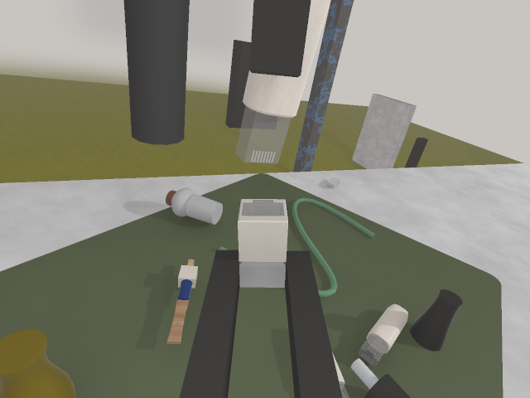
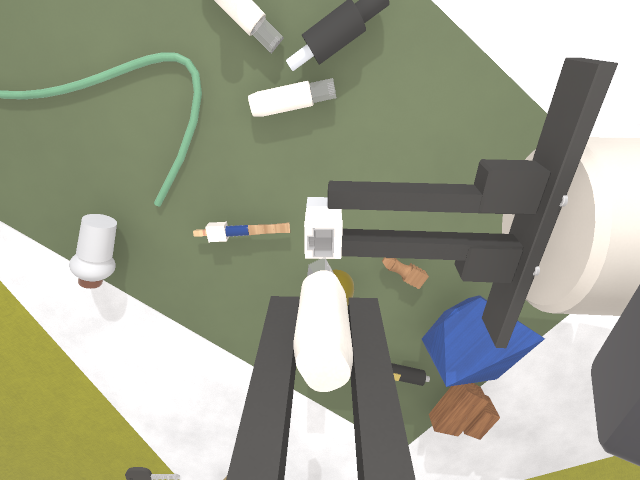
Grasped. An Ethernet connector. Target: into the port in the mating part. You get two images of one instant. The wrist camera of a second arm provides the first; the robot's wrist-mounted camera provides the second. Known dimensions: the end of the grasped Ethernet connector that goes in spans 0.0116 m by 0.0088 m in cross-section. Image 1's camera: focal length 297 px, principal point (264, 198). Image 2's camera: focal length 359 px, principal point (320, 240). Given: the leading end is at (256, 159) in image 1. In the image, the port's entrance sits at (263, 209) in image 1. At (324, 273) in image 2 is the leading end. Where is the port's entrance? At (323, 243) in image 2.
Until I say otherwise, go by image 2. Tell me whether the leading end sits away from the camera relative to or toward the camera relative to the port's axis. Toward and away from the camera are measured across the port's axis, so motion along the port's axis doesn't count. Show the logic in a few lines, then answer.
Image 2: leading end at (324, 273), port at (323, 243)
Image 1: leading end at (256, 159), port at (263, 209)
Let g be the gap along the axis, d the offset away from image 2's camera, and s the offset to the right in image 2
s ≈ 0.5 mm
In image 2 it looks 11.1 mm out along the axis: 0.52 g + 0.85 d = 11.1
In image 1 it looks 15.2 mm out along the axis: 0.87 g - 0.5 s = 15.2
Solving: g = 17.8 mm, d = 2.2 mm
So: Away
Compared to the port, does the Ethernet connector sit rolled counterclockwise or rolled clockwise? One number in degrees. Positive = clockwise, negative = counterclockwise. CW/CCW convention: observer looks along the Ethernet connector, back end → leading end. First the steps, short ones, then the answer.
Across its leading end, its midline runs from (313, 278) to (334, 268)
Matched to the port, that would run from (312, 273) to (336, 273)
So it's rolled about 28° counterclockwise
So: -28
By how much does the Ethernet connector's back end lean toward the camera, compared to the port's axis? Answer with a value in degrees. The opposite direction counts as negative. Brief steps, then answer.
If it were straight, the Ethernet connector would be seen about 36° from end-on
It's seen about 23° from end-on
Its back end leans 36 - 23 = 13° toward the camera, so its leading end points away from the camera
So: +13
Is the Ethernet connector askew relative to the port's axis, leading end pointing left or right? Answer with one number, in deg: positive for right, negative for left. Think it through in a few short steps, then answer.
Leading end at (324, 273)
50 mm back along its center line: (323, 356)
If it were straight, that would be at (322, 394)
The difference has a component of 0.4 px right
At about 4.17 px/mm, that's 0.4 / 4.17 = 0.1 mm
Its back end leans asin(0.1 / 50) = 0° that way
So: 0
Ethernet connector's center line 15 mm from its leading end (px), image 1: (269, 110)
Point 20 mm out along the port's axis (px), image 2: (322, 272)
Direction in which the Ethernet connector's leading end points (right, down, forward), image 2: [0.01, -0.30, 0.95]
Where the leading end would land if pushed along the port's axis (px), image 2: (324, 247)
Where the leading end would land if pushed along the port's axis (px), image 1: (256, 209)
